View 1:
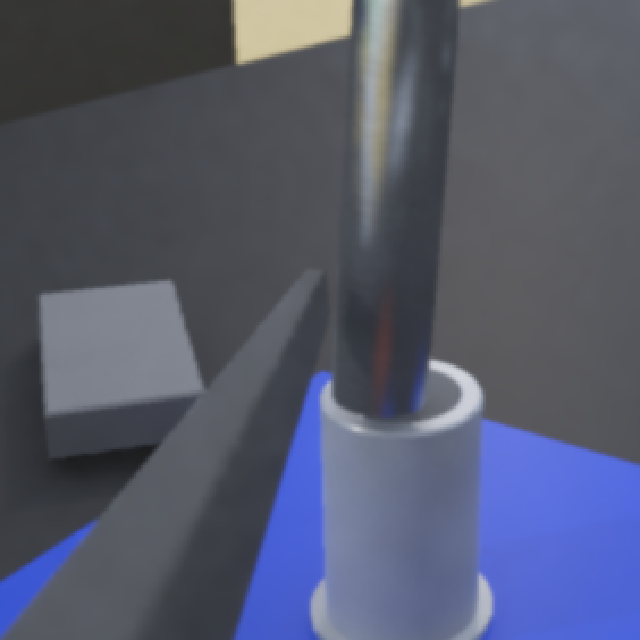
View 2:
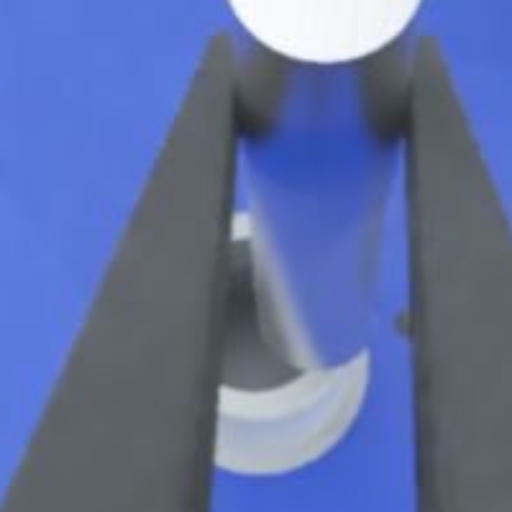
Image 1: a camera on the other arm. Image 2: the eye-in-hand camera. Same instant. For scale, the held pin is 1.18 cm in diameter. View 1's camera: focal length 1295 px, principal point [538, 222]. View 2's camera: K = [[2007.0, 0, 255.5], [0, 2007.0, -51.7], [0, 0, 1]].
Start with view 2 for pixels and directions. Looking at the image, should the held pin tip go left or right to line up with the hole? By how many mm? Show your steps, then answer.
Tip at [317, 310], hole at [253, 313]
Gap along the axis ≈ 3.1 mm
Pushed straight in, it lands at [317, 316]
Its miss has a component of 63.7 px right
Scale that way ≈ 10.09 px/mm
Offset = 63.7 / 10.09 = 6.3 mm
Final answer: Left, 6.3 mm
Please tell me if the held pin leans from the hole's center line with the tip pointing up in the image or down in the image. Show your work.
Tip at [317, 310]
50 mm back along its center line: [321, 148]
If it were straight, that would be at [324, 195]
The difference has a component of 47.1 px up in the image
At about 13.12 px/mm, that's 47.1 / 13.12 = 3.6 mm
Its rear end leans asin(3.6 / 50) = 4° that way, so its tip points down in the image
Final answer: Down
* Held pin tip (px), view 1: [379, 393]
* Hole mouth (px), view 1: [402, 393]
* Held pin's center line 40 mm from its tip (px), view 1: [400, 78]
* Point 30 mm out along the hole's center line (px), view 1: [401, 170]
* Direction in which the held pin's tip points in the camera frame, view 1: [-0.11, 0.92, 0.37]
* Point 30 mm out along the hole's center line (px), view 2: [246, 253]
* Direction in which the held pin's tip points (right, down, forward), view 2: [0.02, 0.41, 0.91]
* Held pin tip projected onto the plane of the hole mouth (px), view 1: [379, 415]
